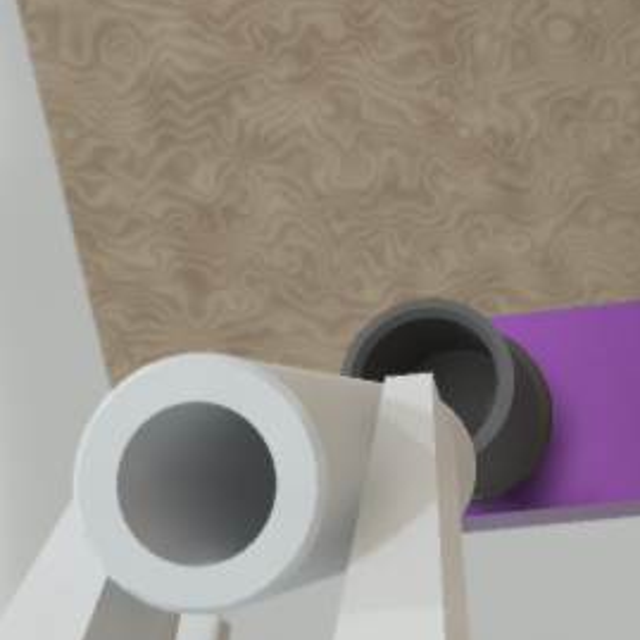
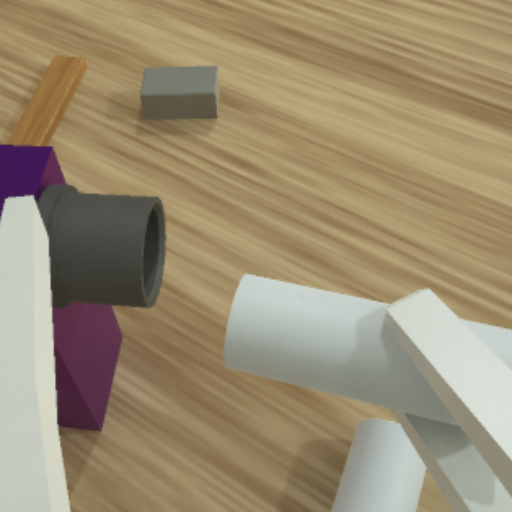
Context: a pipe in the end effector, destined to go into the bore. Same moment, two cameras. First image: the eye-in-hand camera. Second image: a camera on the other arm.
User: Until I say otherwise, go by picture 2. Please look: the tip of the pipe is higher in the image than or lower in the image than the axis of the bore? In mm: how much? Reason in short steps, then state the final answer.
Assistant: Tip at (237, 320), bore at (154, 252)
Gap along the axis ≈ 23.8 mm
Pushed straight in, it lands at (142, 312)
Its miss has a component of 60.8 px down in the image
Scale that way ≈ 3.88 px/mm
Offset = 60.8 / 3.88 = 15.7 mm
So: 15.7 mm lower

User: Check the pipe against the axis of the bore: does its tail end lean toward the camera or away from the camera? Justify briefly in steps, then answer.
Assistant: If it were straight, the pipe would be seen about 85° from end-on
It's seen about 80° from end-on
Its tail end leans 85 - 80 = 5° toward the camera, so its tip points away from the camera
So: toward

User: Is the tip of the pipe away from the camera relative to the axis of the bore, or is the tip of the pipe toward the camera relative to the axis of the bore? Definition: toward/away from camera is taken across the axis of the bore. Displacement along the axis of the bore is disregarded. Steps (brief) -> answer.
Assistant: Picture 2: tip at (237, 320), bore at (154, 252)
Picture 1: tip at (395, 468), bore at (426, 383)
Let g be the gap along the axis, d the offset away from picture 2's camera, and s the offset downward in picture 2
s ≈ 15.7 mm
In picture 2 it looks 21.3 mm out along the axis: 0.98 g + 0.21 d - 0.01 s = 21.3
In picture 1 it looks 12.0 mm across the axis (down is positive): -0.97 d + 0.24 s = 12.0
Solving: g = 23.7 mm, d = -8.5 mm
So: toward

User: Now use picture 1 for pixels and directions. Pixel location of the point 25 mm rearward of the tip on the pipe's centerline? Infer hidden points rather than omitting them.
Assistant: (337, 473)

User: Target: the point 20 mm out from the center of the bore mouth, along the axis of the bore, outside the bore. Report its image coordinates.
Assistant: (391, 354)

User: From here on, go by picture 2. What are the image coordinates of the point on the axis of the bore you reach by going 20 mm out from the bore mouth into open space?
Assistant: (229, 257)

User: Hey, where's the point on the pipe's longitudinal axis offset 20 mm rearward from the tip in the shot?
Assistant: (318, 339)

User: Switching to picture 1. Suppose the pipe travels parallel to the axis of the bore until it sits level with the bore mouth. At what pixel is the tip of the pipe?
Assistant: (436, 489)
